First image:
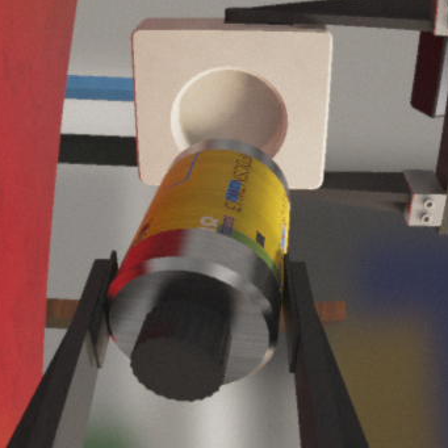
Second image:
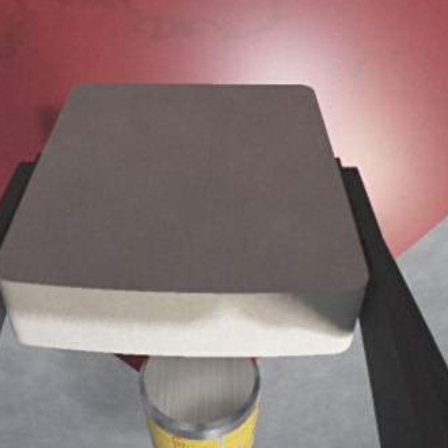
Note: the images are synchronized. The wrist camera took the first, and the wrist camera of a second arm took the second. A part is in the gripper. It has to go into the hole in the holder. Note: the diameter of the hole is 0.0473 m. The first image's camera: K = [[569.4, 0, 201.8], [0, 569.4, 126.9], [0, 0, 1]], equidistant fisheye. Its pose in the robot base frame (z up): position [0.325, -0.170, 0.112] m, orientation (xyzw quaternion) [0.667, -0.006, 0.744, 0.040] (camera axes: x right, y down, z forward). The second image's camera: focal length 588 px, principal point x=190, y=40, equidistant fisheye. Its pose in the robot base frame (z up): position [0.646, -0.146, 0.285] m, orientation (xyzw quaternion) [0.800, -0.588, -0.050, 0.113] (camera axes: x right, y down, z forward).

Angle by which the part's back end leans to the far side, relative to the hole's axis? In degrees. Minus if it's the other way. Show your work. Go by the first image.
Leading end at x=226, y=194
50 mm back along its center line: x=199, y=291
If it were straight, that would be at x=217, y=289
The difference has a component of 4.2 px to the far side
At about 3.1 px/mm, that's 4.2 / 3.1 = 1.4 mm
Its back end leans asin(1.4 / 50) = 2° that way, so its leading end points to the near side
Answer: +2
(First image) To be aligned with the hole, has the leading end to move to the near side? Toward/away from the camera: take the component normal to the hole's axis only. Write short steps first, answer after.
The first image: leading end at x=226, y=194, hole at x=229, y=123
The second image: leading end at x=199, y=375, hole at x=207, y=228
Let g be the gap along the axis, d the offset away from the first image's camera, and s the offset to the right in the first image
s ≈ 1.5 mm
In the first image it looks 23.0 mm out along the axis: 0.37 g + 0.93 d - 0.01 s = 23.0
In the second image it looks 51.7 mm out along the axis: 0.75 g - 0.05 d + 0.66 s = 51.7
Solving: g = 67.5 mm, d = -2.1 mm
Answer: no
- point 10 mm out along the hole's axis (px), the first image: x=228, y=131
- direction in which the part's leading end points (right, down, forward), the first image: [0.17, -0.39, 0.91]
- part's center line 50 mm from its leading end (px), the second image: x=202, y=431
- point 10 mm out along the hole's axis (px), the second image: x=206, y=255
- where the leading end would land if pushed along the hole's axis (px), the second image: x=199, y=232
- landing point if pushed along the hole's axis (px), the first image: x=233, y=118
